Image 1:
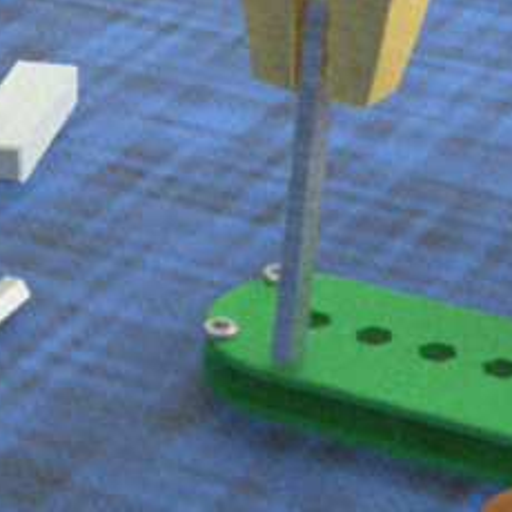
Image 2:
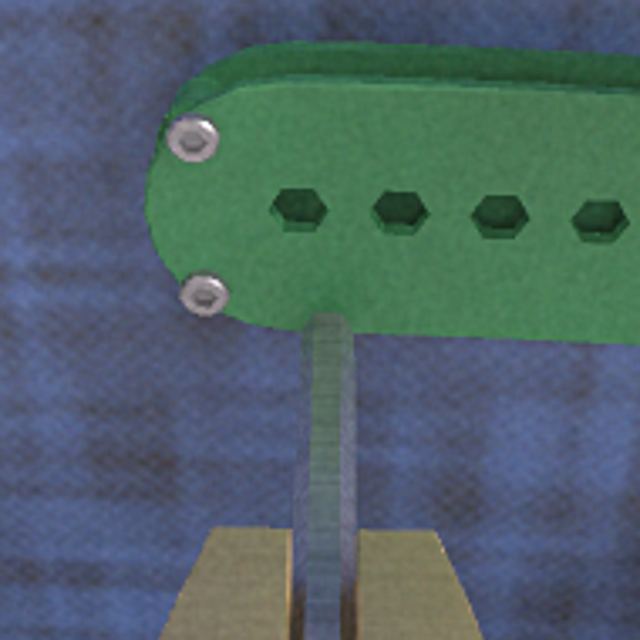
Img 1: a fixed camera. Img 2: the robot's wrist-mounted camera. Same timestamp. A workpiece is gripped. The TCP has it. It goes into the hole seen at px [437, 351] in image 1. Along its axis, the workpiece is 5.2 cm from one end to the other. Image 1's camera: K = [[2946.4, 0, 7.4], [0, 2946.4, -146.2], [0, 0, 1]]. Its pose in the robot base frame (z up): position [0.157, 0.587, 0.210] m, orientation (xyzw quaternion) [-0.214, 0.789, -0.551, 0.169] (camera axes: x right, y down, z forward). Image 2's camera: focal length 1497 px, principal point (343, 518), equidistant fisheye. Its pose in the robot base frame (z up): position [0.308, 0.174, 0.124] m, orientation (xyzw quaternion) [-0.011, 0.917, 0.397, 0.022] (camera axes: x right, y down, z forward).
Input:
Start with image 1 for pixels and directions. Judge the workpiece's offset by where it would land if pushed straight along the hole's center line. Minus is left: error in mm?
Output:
-20.3 mm
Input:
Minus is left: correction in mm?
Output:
20.3 mm
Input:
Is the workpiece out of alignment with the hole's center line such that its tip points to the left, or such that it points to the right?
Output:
left
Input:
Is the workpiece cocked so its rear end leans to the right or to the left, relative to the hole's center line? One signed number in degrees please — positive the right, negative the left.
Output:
5.3
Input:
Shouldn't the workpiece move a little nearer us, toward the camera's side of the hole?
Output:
No
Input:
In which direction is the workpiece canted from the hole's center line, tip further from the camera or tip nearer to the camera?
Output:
nearer
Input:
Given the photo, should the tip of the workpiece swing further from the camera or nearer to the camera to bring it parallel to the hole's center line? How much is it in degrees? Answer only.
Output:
5.0° further
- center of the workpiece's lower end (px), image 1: (287, 357)
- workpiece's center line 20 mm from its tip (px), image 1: (301, 220)
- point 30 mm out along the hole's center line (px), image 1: (441, 153)
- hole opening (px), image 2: (500, 217)
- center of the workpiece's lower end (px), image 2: (327, 329)
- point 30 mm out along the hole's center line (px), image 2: (511, 437)
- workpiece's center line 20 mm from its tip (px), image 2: (325, 453)
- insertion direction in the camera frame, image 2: [0.05, -0.73, 0.68]
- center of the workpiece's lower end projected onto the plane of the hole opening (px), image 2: (328, 321)
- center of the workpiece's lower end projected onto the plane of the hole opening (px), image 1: (287, 366)
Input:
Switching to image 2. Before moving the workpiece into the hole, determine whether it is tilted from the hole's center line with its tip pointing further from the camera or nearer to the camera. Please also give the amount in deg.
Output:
6.8° further
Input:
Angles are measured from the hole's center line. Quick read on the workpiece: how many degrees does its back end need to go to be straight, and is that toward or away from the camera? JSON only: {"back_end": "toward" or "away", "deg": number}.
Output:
{"back_end": "away", "deg": 6.8}
